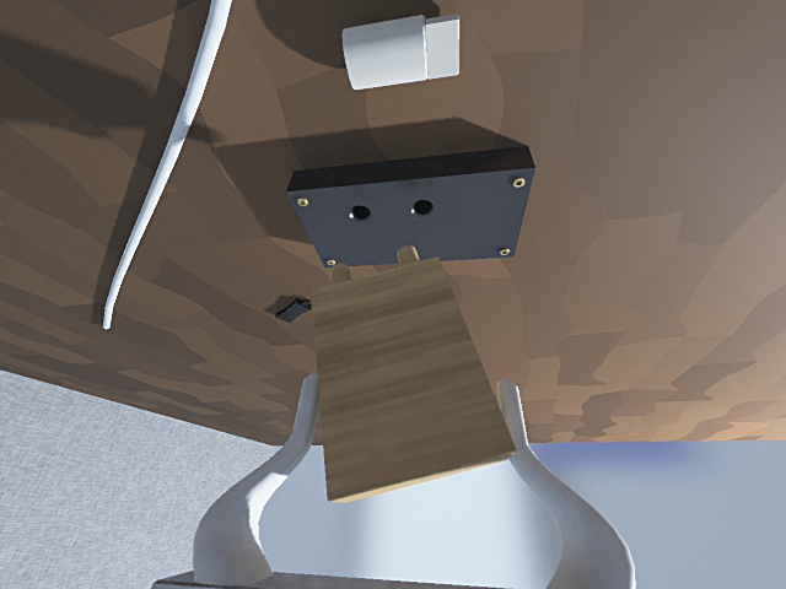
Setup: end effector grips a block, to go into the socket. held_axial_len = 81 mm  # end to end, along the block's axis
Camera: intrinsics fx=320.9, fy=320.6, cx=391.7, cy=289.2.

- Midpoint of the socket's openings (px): [390, 211]
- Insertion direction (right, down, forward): [0.05, -0.82, 0.57]
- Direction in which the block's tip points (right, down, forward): [-0.21, -0.79, 0.58]
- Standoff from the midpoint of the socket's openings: 26.0 mm
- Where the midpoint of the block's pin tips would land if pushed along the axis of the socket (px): [377, 217]
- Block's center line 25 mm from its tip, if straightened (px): [367, 311]
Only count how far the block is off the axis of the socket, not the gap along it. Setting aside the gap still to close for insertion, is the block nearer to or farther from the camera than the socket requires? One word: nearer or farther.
farther
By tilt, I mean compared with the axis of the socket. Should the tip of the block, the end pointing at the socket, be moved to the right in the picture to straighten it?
Yes
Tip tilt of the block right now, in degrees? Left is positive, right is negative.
+15°
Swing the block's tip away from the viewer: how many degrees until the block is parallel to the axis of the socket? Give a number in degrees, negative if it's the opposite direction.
-3
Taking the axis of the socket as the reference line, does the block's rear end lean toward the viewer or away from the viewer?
Toward
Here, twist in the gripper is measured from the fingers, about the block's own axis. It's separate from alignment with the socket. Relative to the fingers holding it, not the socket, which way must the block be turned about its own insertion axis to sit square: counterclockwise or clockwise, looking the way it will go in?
Clockwise
